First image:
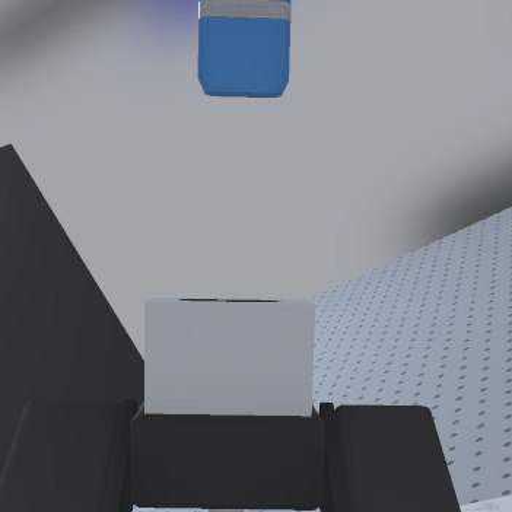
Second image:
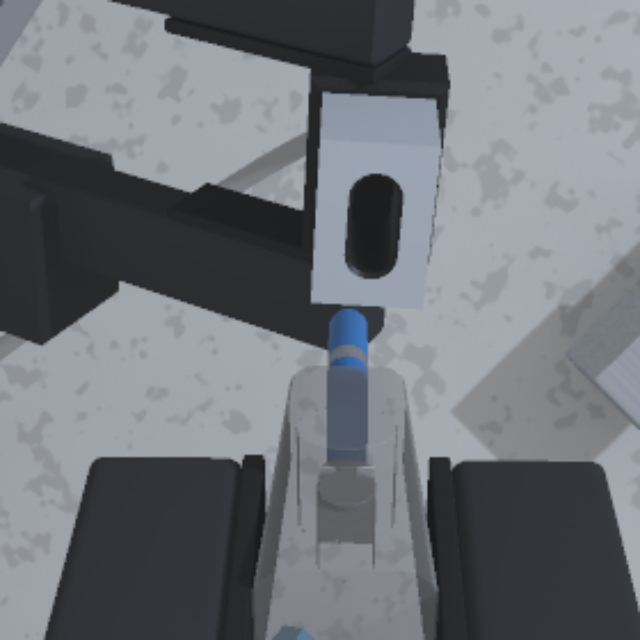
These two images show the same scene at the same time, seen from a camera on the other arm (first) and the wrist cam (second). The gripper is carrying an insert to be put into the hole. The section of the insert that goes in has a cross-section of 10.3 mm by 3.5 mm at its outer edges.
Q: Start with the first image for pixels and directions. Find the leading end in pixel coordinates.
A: (243, 94)

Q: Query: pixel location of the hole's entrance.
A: (229, 300)

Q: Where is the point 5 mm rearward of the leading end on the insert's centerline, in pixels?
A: (244, 47)

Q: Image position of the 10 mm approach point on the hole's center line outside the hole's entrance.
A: (231, 215)

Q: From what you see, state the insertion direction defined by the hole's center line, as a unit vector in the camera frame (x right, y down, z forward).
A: [-0.02, 0.98, 0.18]

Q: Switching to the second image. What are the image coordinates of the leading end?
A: (347, 348)

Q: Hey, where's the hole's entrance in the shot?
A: (373, 227)

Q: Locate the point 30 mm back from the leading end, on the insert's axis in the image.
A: (345, 554)

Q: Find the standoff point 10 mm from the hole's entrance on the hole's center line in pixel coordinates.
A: (374, 272)

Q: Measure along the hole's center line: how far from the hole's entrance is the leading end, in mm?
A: 23.1 mm

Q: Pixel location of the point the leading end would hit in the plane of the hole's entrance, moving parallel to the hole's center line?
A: (349, 236)

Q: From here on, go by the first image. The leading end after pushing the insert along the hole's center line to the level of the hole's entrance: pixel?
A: (239, 301)

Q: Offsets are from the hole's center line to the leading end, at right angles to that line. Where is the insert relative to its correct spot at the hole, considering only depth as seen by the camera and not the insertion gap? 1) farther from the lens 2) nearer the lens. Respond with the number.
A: 2

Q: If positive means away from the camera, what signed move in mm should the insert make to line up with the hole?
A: +2.6 mm

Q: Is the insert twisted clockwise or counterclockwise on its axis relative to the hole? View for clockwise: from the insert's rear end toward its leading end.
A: Counterclockwise

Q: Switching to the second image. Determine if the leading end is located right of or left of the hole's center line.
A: Left
